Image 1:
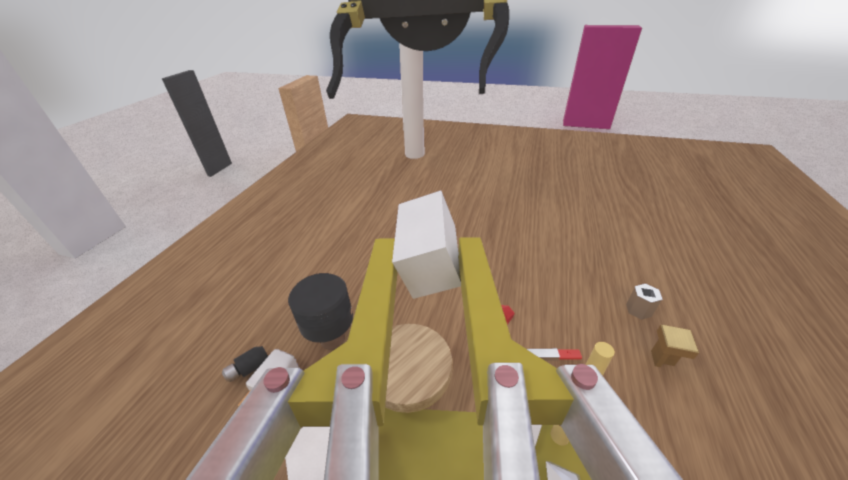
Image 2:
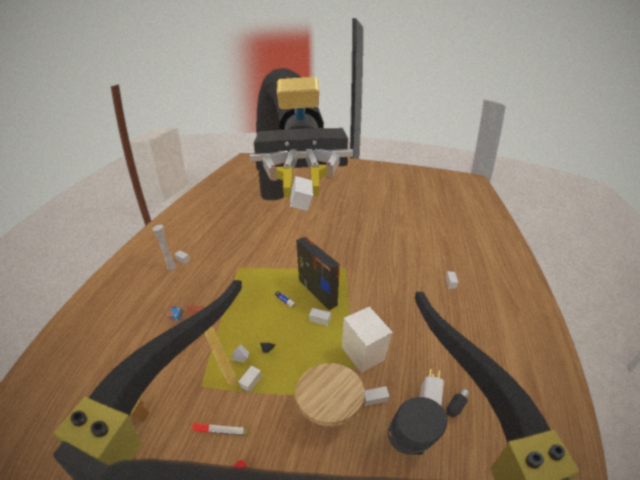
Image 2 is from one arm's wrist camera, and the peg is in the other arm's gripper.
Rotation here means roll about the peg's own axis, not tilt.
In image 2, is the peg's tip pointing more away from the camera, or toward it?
Toward

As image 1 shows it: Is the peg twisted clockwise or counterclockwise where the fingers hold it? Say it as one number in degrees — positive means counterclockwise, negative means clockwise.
20
